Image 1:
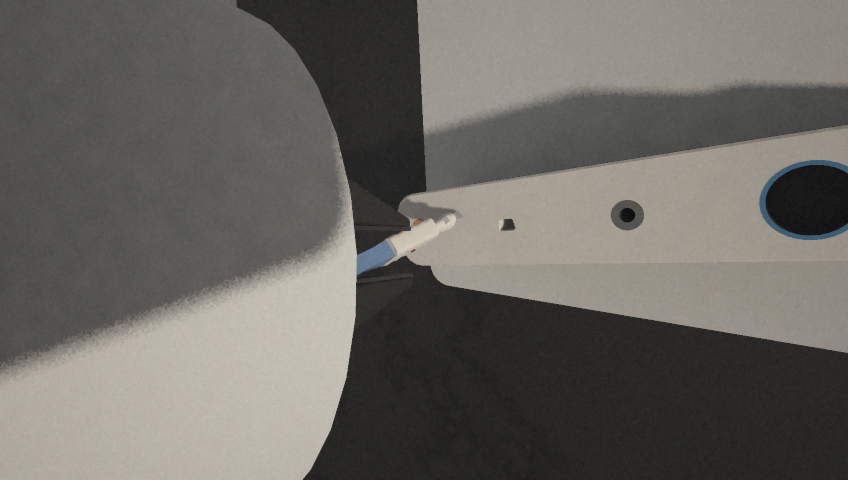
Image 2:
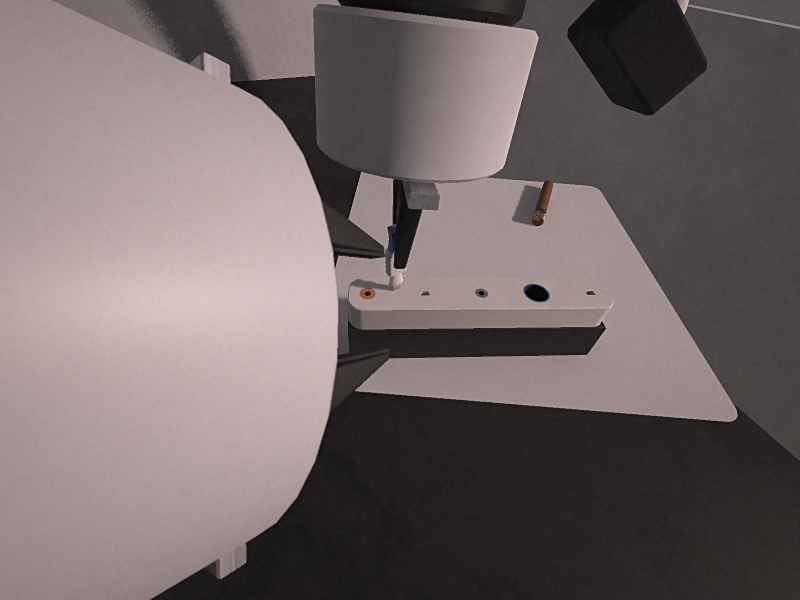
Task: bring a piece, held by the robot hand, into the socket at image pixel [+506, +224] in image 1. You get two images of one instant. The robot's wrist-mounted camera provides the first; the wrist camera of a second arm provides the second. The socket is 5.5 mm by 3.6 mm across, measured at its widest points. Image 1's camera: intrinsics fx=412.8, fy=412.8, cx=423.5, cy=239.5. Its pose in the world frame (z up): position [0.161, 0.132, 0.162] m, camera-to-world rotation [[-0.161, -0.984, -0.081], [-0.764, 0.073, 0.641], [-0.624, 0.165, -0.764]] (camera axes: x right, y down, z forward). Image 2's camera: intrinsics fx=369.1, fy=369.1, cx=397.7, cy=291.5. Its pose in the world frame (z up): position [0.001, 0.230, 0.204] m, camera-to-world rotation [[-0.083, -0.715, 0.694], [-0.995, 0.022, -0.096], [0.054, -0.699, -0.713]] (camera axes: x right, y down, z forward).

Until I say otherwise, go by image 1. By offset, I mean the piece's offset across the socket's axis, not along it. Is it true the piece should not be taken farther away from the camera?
Yes
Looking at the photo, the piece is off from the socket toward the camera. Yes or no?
No
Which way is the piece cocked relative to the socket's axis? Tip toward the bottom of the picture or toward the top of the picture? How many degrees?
up, 8.9°
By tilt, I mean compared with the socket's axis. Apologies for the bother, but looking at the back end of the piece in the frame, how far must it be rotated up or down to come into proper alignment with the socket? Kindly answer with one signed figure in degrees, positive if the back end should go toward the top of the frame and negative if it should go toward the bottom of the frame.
+8.9°
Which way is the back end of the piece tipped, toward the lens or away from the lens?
Away from the lens
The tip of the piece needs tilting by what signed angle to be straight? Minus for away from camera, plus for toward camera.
-4.6°
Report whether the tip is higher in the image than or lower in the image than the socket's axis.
higher
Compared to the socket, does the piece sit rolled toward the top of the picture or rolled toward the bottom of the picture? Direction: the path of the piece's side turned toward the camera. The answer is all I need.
up
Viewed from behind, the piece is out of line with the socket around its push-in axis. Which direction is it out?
Counterclockwise
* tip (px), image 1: [457, 216]
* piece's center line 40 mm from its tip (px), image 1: [368, 260]
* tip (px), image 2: [395, 287]
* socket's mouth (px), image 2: [425, 293]
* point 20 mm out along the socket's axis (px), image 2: [429, 268]
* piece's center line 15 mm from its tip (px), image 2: [395, 272]
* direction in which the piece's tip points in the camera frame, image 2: [0.00, 0.57, 0.82]
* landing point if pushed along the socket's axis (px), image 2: [395, 288]
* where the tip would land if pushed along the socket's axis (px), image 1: [458, 216]
